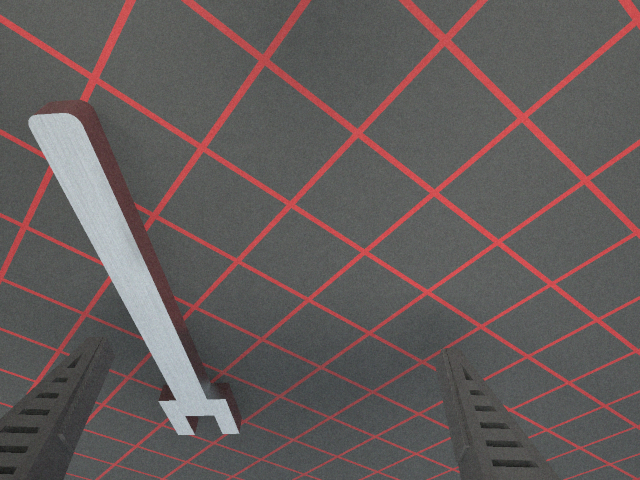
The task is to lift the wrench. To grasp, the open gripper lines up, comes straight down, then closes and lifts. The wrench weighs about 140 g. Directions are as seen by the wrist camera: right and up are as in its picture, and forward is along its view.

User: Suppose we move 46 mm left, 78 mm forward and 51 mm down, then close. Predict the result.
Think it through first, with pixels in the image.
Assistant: Open fingertips: (92, 415) and (295, 421)
Their height above the table: 3 mm
Way in: clear.
The fingers overlap it by 5 mm from their tips.
Width at the pads: 29 mm
Once gripped, the pads press on it head-on.
Weight: about 140 g
Center of mass: (164, 331), 67 mm horizontally from the middle of where it's gripped
The pads can hold that.
Answer: It's held firmly, and lifts cleanly.
